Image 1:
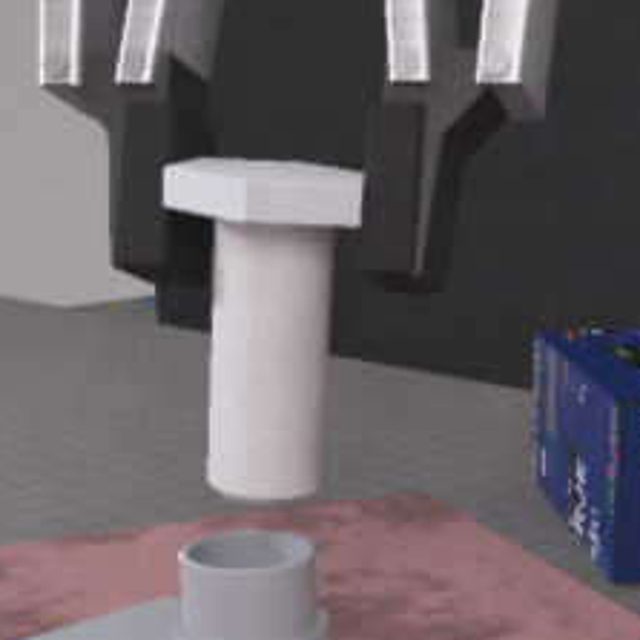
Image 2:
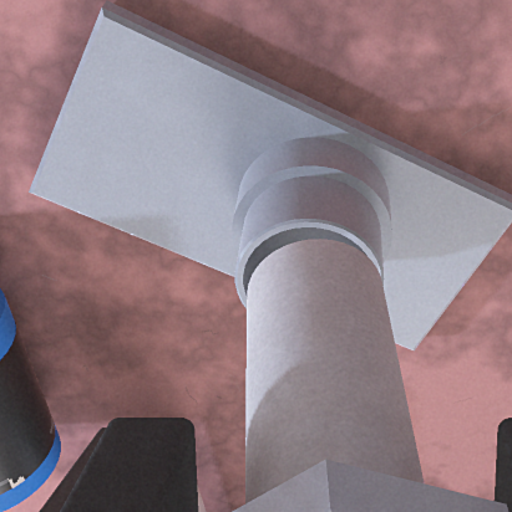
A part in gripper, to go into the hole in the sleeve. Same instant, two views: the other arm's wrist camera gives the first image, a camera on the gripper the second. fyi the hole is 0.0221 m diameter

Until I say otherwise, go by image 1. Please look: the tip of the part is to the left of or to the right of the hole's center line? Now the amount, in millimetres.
4 mm right

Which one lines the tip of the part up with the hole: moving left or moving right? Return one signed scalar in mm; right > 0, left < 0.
-4

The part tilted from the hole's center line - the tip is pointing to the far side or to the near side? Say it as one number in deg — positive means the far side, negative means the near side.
2

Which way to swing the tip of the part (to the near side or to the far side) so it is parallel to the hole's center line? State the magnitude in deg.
2° to the near side

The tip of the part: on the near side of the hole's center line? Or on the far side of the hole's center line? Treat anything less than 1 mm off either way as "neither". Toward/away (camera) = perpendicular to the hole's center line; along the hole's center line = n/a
Far side

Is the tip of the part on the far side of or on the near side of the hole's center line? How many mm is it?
5 mm to the far side

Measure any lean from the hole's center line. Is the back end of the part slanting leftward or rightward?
It slants rightward.

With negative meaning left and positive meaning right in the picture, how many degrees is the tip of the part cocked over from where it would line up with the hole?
-5°
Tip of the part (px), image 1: [264, 491]
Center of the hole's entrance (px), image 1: [247, 549]
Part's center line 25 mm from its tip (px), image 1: [269, 358]
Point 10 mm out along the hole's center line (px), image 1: [245, 497]
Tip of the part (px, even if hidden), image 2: [314, 287]
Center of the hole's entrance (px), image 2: [309, 282]
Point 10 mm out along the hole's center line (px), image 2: [307, 320]
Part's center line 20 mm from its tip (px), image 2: [323, 377]
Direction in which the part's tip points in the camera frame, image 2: [-0.09, -0.53, 0.84]
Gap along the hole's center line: 9 mm
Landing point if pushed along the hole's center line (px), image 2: [316, 251]
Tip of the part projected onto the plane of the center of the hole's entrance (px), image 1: [266, 540]

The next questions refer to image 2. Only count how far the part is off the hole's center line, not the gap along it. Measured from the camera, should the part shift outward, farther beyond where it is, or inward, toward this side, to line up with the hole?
Outward

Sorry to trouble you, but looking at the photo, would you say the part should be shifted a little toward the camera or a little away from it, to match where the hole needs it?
away

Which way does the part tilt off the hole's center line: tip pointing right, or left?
Left

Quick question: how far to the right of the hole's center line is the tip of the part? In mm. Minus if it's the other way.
1

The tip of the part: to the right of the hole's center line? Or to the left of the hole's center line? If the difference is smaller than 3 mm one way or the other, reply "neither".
neither
